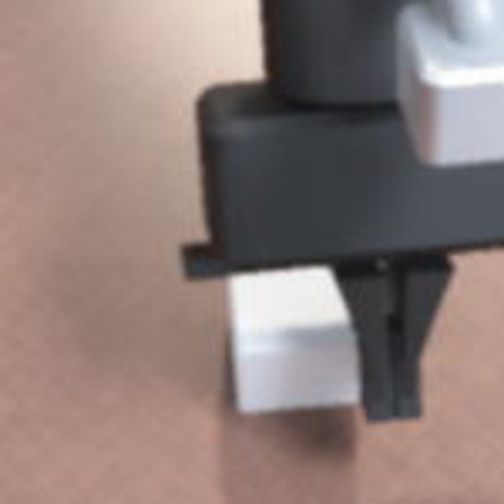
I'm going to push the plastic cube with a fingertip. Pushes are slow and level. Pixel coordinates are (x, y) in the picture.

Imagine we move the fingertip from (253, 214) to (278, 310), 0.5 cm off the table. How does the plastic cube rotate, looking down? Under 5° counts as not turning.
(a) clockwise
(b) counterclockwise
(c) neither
c
